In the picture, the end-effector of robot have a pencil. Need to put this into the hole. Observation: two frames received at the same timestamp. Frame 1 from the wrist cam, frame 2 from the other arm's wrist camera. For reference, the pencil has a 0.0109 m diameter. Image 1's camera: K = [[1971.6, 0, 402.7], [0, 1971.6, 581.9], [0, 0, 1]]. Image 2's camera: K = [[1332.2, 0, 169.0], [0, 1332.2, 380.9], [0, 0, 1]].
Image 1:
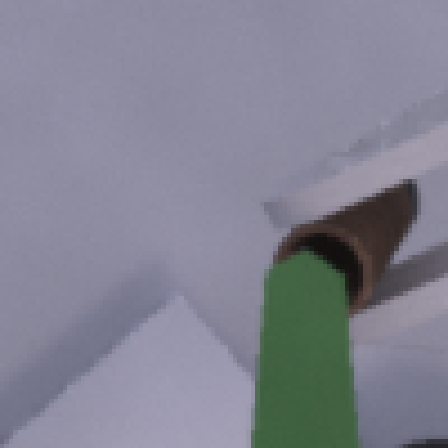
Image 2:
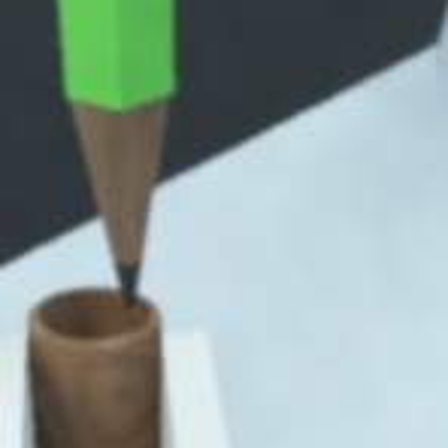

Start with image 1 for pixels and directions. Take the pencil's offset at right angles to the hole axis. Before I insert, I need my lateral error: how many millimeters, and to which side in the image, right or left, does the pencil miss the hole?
2.4 mm, left
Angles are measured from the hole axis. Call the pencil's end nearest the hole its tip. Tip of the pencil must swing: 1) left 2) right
2
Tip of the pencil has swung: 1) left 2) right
1
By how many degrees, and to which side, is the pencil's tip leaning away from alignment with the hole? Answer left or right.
11 degrees, left
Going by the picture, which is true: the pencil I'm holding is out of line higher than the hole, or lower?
higher
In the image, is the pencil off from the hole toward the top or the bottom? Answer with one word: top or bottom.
top
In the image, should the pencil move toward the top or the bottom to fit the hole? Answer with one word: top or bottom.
bottom
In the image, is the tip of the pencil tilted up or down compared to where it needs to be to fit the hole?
down
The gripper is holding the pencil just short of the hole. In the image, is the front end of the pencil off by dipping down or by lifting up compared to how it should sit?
down
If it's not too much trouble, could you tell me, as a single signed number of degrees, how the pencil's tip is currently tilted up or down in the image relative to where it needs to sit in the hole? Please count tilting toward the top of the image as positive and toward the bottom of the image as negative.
-3°
